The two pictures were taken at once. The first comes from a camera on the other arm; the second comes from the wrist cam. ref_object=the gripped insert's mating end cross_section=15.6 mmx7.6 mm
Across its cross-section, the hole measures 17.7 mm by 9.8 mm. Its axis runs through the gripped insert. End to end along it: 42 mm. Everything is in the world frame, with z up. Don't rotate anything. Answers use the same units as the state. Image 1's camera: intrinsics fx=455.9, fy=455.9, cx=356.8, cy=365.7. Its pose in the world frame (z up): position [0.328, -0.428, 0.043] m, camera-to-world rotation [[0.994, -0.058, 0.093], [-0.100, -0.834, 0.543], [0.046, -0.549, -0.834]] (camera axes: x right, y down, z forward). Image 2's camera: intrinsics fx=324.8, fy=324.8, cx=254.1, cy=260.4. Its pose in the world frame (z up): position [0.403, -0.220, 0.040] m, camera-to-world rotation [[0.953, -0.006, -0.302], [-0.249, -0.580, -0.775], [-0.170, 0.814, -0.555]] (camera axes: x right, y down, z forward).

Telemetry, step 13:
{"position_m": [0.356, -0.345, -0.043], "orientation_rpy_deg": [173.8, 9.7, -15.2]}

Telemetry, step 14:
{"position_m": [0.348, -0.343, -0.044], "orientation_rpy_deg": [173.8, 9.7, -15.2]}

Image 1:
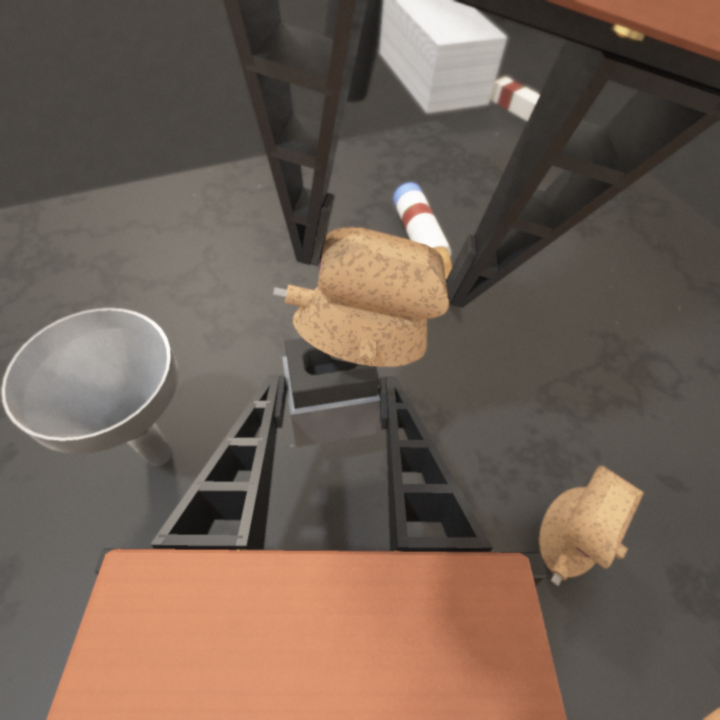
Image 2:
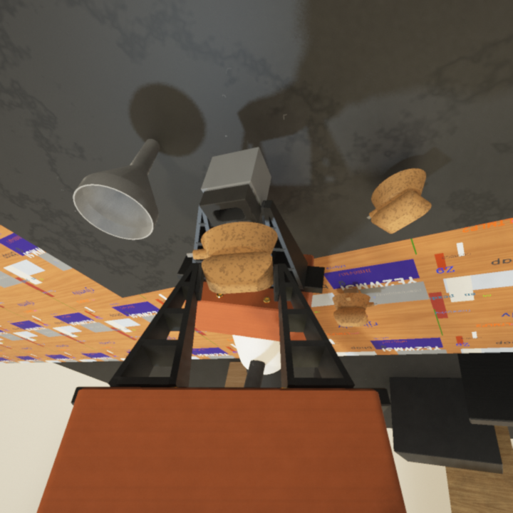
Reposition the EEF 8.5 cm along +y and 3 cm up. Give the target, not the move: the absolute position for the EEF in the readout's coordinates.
[0.348, -0.258, -0.014]
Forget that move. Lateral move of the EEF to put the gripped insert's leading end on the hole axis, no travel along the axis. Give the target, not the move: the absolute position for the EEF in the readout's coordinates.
[0.341, -0.341, -0.044]
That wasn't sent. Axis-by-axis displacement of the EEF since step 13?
[-0.008, 0.002, -0.001]
